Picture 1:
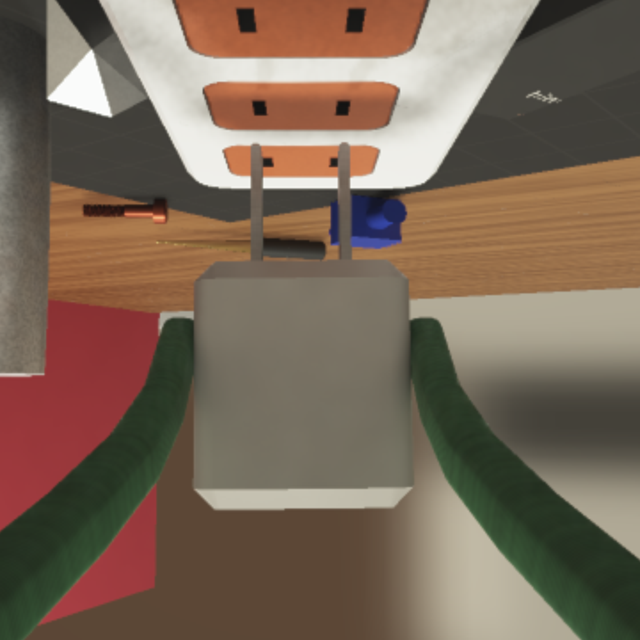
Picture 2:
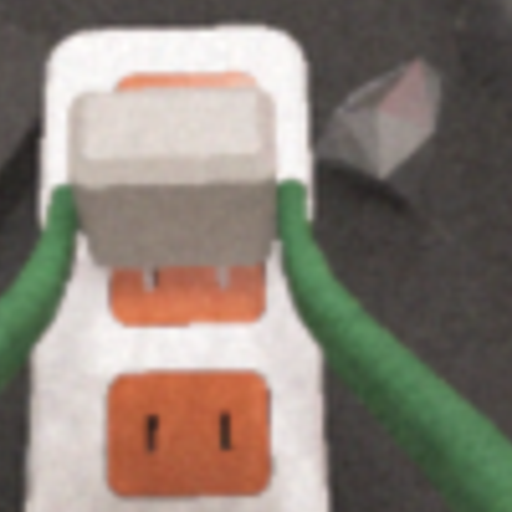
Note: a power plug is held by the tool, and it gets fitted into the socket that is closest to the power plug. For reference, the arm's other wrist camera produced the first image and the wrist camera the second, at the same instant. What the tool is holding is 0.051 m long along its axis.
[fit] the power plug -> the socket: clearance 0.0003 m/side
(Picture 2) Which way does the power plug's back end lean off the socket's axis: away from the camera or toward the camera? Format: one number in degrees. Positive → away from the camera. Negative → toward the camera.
-1
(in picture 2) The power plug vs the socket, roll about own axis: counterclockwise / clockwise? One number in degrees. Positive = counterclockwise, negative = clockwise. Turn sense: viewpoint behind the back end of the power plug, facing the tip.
0
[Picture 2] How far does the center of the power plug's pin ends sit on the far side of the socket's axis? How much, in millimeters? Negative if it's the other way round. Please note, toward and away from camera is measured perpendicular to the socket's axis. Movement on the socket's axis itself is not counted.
-4.7
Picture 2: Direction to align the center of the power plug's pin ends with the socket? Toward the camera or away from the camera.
Away
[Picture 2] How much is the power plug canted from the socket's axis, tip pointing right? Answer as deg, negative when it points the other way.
1
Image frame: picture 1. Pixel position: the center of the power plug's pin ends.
(300, 148)
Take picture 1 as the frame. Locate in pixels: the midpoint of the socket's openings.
(301, 108)
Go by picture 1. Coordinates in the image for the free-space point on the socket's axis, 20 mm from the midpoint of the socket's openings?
(301, 237)
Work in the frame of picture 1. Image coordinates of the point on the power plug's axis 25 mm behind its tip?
(301, 318)
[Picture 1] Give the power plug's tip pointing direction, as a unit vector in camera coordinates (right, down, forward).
[-0.01, -0.99, 0.11]
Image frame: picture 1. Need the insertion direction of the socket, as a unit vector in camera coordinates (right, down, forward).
[0.00, -0.99, 0.10]
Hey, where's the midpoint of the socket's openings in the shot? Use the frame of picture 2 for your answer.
(187, 267)
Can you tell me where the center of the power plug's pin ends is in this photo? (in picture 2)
(187, 273)
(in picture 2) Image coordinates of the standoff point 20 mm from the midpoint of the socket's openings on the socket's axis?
(183, 217)
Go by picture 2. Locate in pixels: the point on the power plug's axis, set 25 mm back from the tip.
(179, 209)
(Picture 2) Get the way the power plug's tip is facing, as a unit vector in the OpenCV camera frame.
[0.03, 0.42, 0.91]
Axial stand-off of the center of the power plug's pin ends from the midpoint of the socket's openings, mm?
7.7 mm
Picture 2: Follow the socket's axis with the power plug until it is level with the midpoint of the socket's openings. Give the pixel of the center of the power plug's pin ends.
(188, 291)
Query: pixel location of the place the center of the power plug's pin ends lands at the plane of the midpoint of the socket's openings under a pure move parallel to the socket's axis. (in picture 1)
(300, 97)
